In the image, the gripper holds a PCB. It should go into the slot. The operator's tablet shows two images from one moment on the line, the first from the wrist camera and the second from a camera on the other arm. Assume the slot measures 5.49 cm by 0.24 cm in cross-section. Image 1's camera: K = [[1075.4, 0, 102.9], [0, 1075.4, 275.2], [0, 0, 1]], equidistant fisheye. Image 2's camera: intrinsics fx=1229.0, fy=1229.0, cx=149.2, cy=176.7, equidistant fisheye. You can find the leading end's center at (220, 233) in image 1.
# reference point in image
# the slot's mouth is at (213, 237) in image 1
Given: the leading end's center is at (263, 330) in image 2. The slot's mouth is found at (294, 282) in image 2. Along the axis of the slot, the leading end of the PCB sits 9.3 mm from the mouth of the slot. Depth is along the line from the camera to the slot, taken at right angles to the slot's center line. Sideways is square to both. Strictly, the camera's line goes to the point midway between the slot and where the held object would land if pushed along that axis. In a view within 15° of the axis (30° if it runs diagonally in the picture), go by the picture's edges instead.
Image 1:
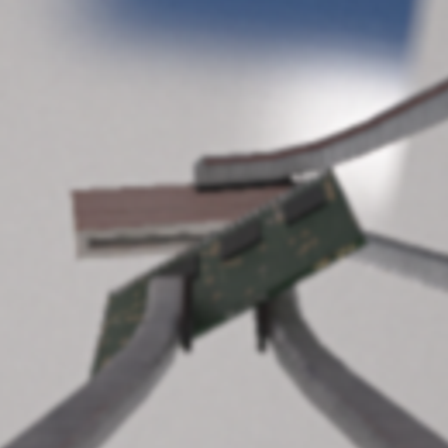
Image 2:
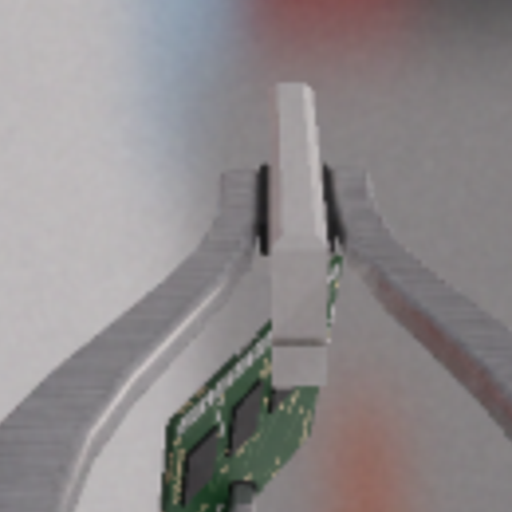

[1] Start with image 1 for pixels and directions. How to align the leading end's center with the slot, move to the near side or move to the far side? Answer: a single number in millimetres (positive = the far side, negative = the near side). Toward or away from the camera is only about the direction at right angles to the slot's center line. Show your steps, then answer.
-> Image 1: leading end at (220, 233), slot at (213, 237)
Image 2: leading end at (263, 330), slot at (294, 282)
Let g be the gap along the axis, d the offset away from image 1's camera, and s the offset to the right in image 1
s ≈ 1.6 mm
In image 1 it looks -0.3 mm out along the axis: 0.44 g + 0.9 d - 0.01 s = -0.3
In image 2 it looks 8.0 mm out along the axis: 0.87 g + 0.16 d + 0.47 s = 8.0
Solving: g = 9.2 mm, d = -4.8 mm
=> 4.8
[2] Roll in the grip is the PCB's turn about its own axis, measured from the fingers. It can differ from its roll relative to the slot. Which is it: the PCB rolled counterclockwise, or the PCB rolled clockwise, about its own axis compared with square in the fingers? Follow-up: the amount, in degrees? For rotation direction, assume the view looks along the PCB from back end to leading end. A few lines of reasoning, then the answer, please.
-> Across its leading end, its midline runs from (113, 293) to (330, 170)
Square in the fingers, that would run from (93, 233) to (345, 233)
So it's rolled about 31° counterclockwise
=> counterclockwise, 31°
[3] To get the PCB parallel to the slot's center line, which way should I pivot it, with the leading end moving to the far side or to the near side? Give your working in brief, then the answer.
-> Leading end at (220, 233)
30 mm back along its center line: (222, 283)
If it were straight, that would be at (246, 300)
The difference has a component of 22.8 px to the near side
At about 4.78 px/mm, that's 22.8 / 4.78 = 4.8 mm
Its back end leans asin(4.8 / 30) = 9° that way, so its leading end points to the far side
=> near side
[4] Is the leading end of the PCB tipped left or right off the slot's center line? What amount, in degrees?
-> right, 6°
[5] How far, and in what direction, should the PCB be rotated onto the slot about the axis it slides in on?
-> 31 degrees clockwise
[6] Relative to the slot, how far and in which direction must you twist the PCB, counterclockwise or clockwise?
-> Twist it 31° clockwise.
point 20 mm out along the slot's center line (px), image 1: (229, 278)
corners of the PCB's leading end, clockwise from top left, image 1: (111, 290), (328, 167), (332, 173), (115, 296)
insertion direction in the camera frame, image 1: [-0.06, -0.45, 0.89]
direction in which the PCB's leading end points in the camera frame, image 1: [0.09, -0.34, 0.94]
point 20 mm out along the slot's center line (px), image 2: (294, 383)
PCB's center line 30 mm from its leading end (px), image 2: (245, 454)
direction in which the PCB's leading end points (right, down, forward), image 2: [0.05, -0.83, -0.55]
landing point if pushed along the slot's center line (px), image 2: (262, 282)
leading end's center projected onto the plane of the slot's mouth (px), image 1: (213, 215)
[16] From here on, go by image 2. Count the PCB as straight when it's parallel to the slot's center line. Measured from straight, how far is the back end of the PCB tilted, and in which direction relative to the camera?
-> 8°, away from the camera
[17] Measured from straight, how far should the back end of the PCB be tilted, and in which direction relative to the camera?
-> 8°, toward the camera
